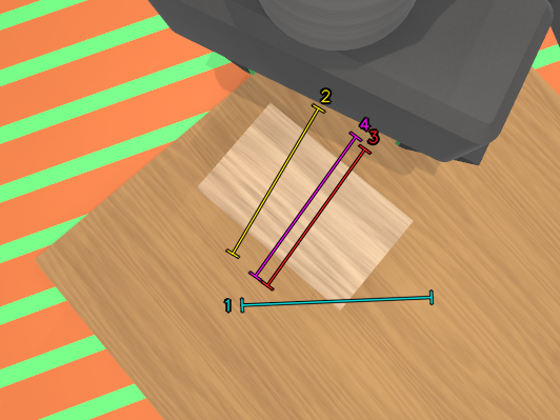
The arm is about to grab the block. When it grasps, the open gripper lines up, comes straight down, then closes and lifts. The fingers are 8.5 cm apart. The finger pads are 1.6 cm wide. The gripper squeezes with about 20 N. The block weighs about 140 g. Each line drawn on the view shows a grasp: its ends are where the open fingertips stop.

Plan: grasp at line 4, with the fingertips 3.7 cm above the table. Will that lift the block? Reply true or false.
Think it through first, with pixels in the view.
Open fingertips: (255, 276) and (355, 136)
Way in: clear.
The fingers overlap it by 2.0 cm from their tips.
Width at the pads: 5.1 cm
Once gripped, the pads press on it about 5° from head-on.
Weight: about 140 g
Center of mass: (307, 206), 0.1 cm horizontally from the middle of where it's gripped
The pads can hold that.
Answer: true
